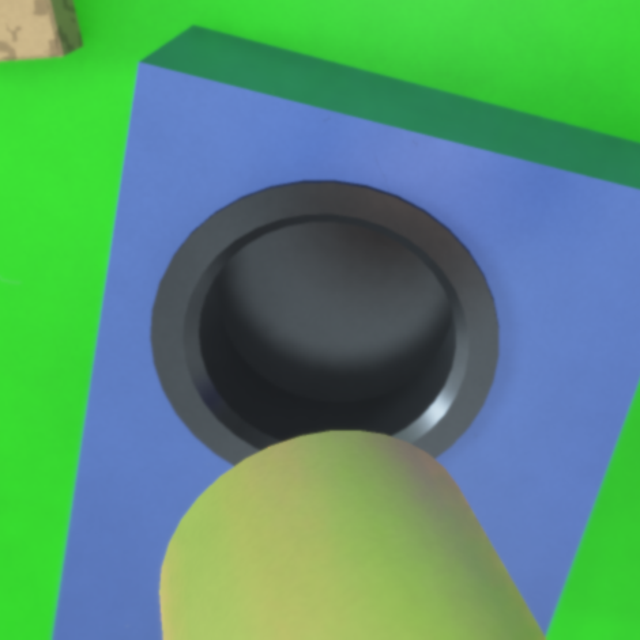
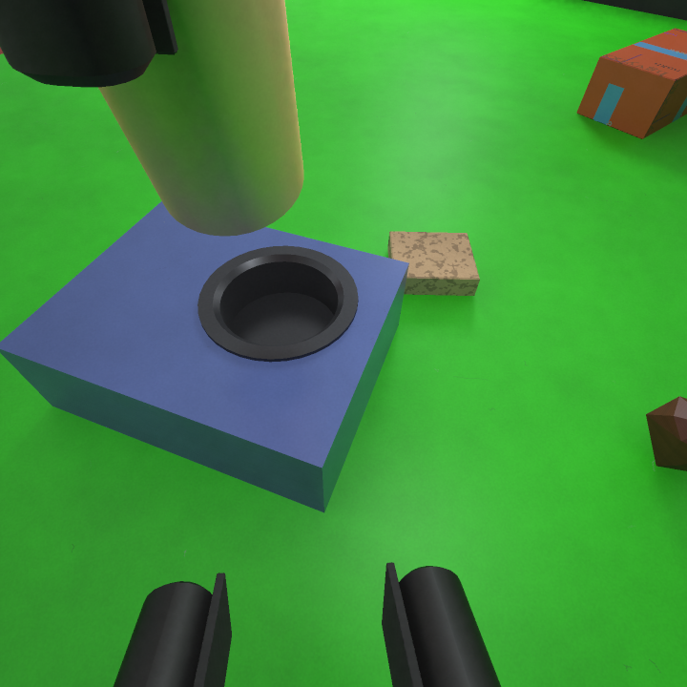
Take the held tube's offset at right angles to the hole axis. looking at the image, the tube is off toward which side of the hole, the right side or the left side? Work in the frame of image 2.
the left side
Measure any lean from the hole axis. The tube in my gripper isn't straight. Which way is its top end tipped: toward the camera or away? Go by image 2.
Toward the camera.
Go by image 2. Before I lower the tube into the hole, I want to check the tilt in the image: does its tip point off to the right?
Yes
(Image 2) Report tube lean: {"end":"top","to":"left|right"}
{"end":"top","to":"left"}
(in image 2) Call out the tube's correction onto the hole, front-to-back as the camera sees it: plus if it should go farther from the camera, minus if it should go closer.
+1 mm
